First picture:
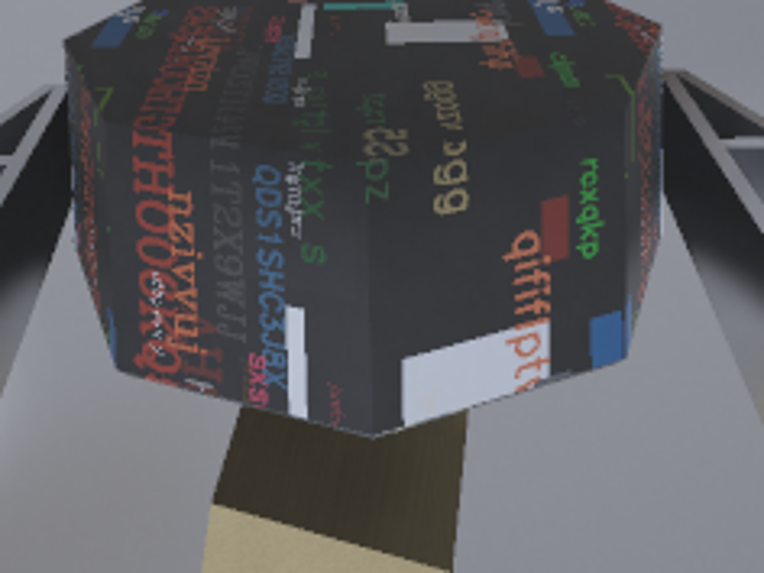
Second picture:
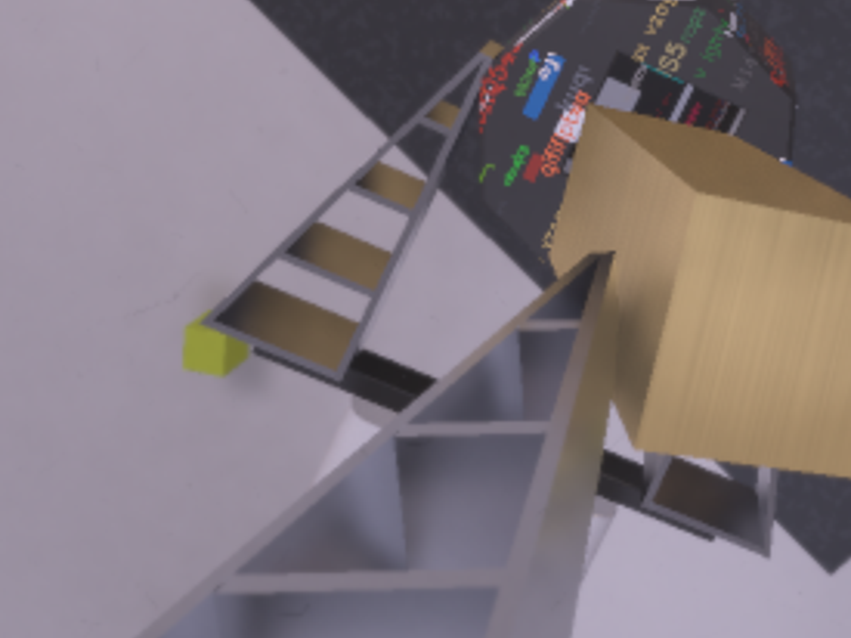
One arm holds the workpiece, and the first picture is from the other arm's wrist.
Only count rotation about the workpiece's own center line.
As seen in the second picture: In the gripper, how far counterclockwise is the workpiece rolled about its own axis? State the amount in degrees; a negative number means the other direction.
-16

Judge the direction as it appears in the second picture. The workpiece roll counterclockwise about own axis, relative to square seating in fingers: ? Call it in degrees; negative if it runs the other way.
-16
